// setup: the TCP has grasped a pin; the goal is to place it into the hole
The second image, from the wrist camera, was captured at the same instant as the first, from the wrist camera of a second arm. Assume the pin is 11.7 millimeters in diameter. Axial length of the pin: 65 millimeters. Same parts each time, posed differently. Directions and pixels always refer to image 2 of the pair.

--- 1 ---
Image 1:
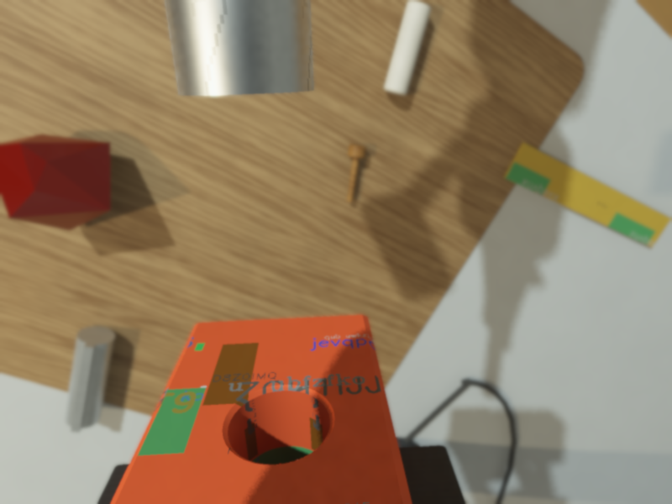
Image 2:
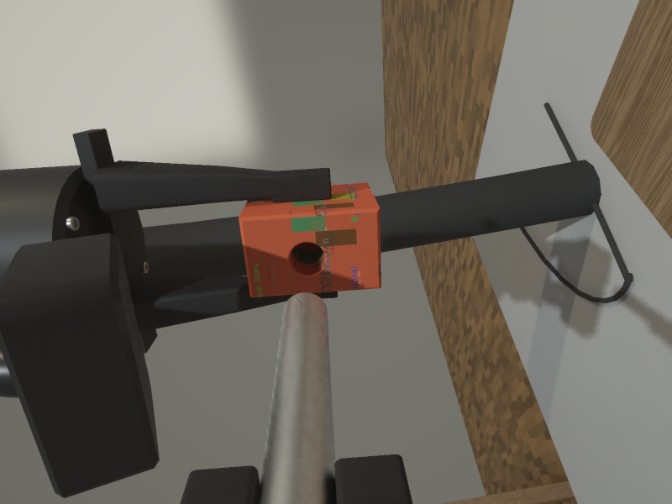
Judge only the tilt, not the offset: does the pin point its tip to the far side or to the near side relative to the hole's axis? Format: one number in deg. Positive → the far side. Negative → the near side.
0
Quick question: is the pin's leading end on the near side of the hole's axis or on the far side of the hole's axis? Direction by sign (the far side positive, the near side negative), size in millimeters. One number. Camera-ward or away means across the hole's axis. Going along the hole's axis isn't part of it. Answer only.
0

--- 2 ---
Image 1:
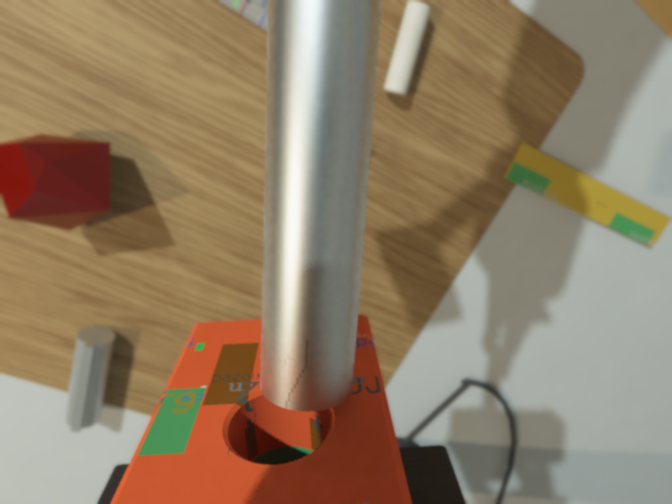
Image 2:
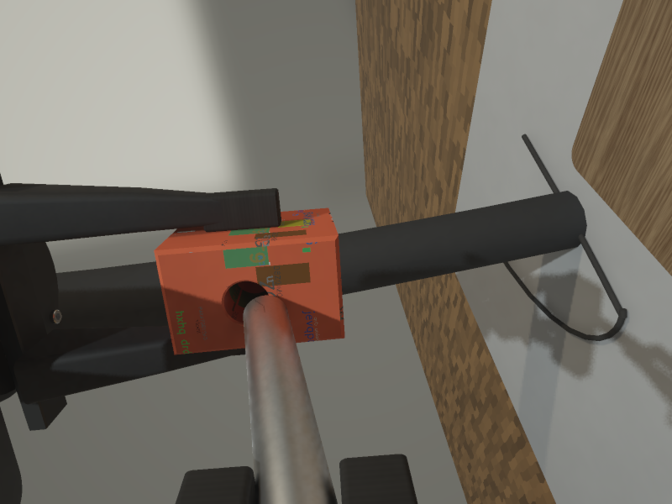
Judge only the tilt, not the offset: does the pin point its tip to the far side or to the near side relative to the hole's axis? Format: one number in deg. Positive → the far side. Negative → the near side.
-3
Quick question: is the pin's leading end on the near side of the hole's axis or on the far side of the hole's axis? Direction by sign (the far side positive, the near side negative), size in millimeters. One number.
2

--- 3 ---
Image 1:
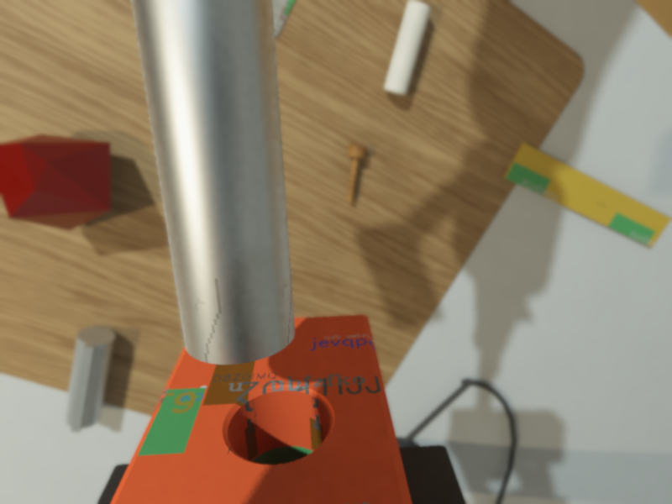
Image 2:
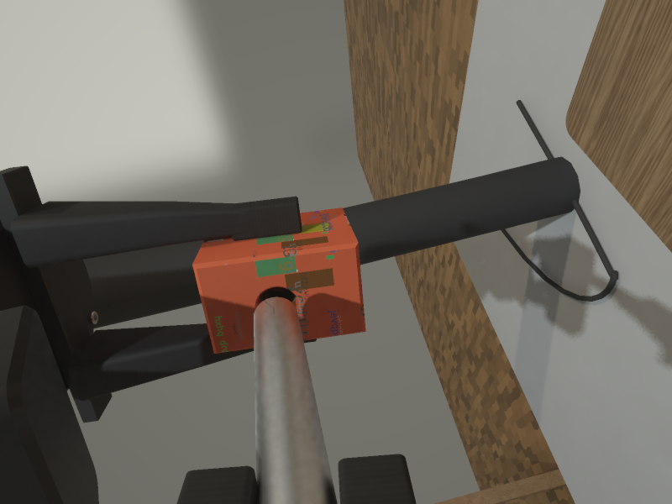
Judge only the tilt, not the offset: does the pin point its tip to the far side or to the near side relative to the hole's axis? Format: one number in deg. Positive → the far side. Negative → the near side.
1
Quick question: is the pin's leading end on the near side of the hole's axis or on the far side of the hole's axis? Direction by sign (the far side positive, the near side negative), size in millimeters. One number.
-3

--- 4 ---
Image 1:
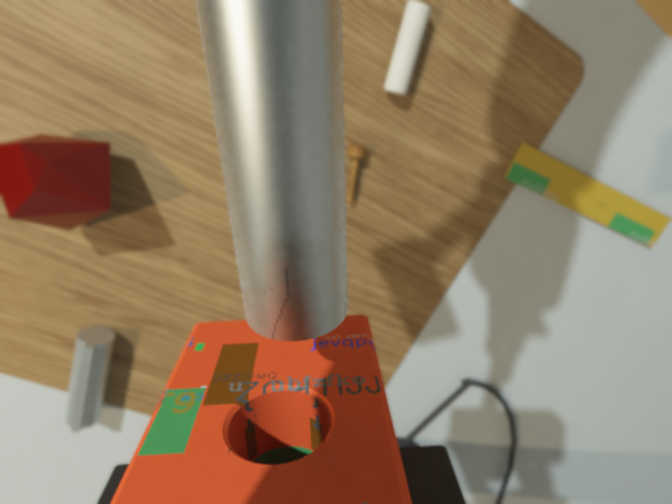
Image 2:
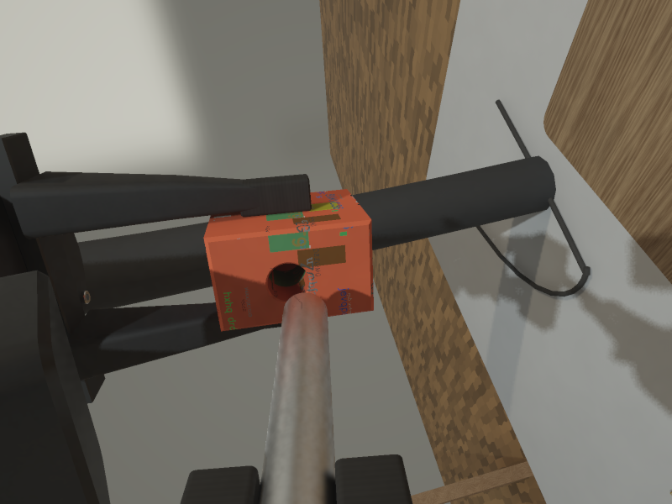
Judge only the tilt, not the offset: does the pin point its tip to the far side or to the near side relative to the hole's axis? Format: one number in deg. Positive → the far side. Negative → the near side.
1
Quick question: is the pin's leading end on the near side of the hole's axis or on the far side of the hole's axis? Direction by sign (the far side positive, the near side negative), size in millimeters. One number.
3
